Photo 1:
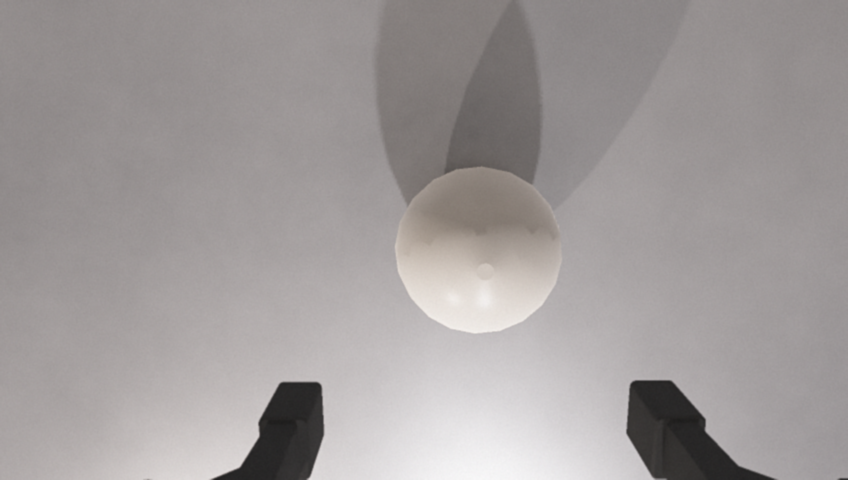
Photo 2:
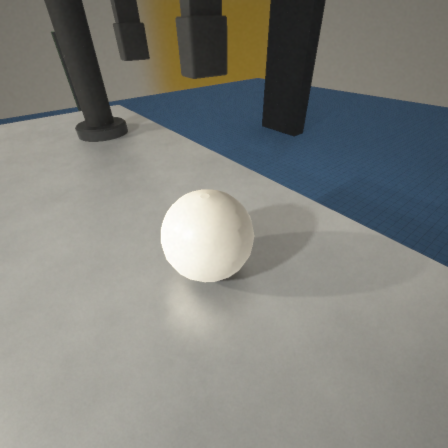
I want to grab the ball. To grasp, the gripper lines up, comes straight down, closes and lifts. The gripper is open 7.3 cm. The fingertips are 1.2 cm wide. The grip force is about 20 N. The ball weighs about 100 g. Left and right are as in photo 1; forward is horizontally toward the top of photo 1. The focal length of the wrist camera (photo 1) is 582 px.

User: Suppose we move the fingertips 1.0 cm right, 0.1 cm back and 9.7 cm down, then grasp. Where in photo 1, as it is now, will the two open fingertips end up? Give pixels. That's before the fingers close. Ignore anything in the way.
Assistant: (390, 289) and (571, 288)

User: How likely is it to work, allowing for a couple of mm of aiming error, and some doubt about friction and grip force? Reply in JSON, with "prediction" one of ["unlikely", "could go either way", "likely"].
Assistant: {"prediction": "could go either way"}

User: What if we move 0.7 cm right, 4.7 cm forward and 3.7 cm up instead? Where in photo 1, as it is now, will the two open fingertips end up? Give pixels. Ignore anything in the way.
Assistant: (317, 261) and (772, 257)

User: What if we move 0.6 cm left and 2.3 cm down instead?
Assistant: (318, 367) and (579, 366)

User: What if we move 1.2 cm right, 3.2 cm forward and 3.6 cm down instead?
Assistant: (384, 247) and (637, 245)

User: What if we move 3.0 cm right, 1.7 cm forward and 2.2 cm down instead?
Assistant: (447, 312) and (719, 310)

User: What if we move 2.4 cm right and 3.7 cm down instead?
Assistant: (423, 348) and (665, 346)

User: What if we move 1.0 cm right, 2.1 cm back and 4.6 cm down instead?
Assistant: (381, 397) and (605, 396)

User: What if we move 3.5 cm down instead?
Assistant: (344, 350) and (588, 349)

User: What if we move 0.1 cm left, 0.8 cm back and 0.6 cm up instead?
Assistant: (314, 452) and (626, 451)
